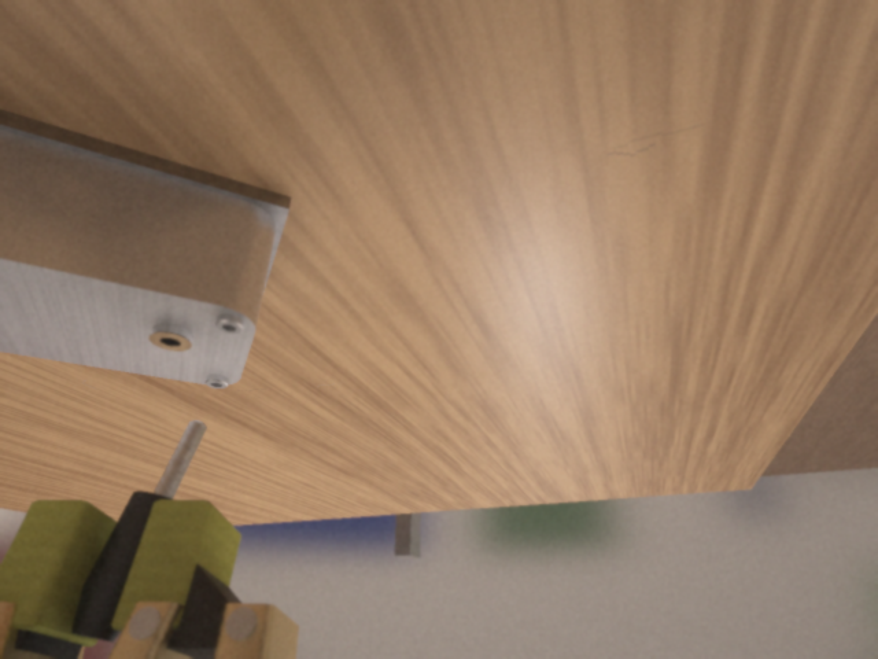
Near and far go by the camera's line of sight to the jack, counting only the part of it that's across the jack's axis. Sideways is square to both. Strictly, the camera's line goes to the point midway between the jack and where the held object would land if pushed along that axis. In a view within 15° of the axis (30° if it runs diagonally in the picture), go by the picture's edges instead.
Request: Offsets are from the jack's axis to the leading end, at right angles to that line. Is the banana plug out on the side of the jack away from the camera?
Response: Yes

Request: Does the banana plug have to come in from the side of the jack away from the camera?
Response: Yes

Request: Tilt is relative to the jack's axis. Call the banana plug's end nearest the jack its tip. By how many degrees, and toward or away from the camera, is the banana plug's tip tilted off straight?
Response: 3 degrees, away from the camera.

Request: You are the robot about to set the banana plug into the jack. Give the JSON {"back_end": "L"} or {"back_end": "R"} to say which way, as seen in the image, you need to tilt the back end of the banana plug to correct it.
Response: {"back_end": "R"}

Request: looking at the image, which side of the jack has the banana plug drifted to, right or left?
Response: right
